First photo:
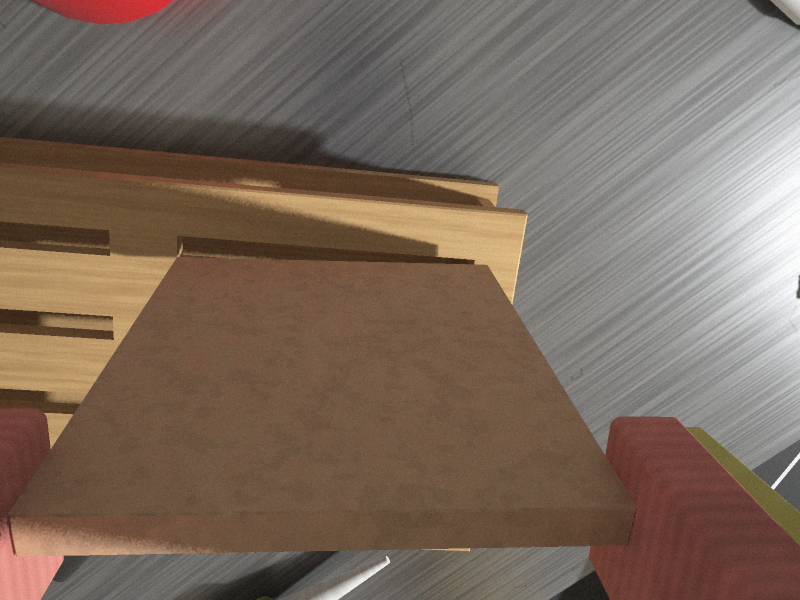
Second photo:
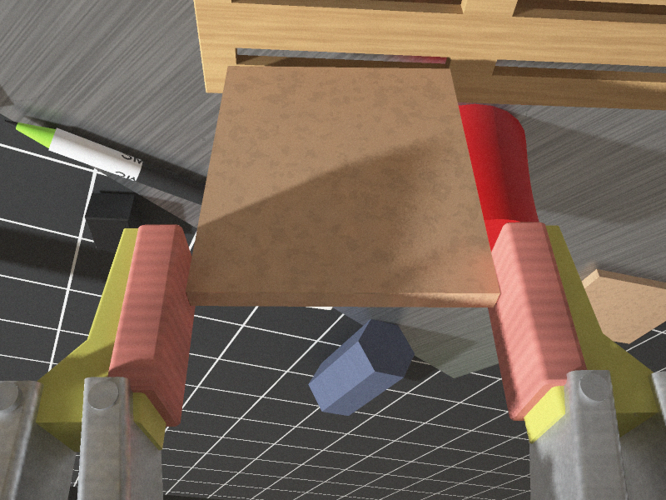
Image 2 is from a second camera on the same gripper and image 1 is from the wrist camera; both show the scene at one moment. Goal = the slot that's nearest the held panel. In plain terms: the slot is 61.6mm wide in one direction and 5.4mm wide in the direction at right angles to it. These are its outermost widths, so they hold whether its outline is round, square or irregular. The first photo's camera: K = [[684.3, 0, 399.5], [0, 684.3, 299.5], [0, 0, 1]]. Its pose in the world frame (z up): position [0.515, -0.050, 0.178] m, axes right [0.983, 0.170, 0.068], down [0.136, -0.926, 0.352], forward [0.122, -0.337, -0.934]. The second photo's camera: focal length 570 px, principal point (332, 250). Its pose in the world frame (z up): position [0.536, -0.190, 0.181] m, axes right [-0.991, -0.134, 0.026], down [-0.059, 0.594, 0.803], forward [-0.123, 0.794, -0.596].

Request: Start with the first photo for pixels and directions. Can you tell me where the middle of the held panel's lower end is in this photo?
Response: (335, 272)
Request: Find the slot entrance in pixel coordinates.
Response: (328, 260)
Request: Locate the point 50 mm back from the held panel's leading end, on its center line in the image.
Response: (336, 402)
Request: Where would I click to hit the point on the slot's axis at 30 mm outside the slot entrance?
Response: (322, 313)
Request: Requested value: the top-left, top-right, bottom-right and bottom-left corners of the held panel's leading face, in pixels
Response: (177, 256), (487, 264), (484, 287), (179, 280)
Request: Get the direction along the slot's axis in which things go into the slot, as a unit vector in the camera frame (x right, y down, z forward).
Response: [-0.07, -0.35, 0.93]
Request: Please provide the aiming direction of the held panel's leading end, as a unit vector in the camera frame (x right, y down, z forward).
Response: [-0.09, -0.38, 0.92]
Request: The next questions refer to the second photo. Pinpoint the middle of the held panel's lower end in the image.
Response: (339, 74)
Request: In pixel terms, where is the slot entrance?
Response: (344, 60)
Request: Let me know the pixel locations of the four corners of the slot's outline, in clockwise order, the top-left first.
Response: (234, 47), (451, 57), (447, 73), (236, 64)
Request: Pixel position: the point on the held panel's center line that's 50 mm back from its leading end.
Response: (341, 207)
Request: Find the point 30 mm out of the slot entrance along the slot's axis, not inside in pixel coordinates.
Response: (348, 132)
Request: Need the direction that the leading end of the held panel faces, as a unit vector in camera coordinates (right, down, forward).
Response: [0.00, -0.78, 0.62]
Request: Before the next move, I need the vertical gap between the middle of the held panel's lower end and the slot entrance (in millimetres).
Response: 7 mm
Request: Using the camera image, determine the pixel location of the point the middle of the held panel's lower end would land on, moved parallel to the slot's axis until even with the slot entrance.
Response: (338, 59)
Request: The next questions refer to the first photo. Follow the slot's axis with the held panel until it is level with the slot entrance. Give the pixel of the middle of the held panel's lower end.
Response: (336, 262)
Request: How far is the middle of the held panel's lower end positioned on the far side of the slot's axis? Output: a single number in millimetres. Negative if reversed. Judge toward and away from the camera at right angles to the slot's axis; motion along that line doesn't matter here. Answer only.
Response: 0
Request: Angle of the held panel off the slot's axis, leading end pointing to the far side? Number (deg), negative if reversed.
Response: -2
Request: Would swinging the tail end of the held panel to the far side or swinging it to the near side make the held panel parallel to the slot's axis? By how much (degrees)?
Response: Near side, 2°
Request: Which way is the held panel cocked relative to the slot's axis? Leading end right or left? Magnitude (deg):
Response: Left, 1°
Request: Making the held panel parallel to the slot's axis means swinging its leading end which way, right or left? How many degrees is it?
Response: Right, 1°
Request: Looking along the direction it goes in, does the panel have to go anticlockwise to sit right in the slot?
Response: No
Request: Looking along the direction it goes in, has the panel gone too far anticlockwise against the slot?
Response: Yes
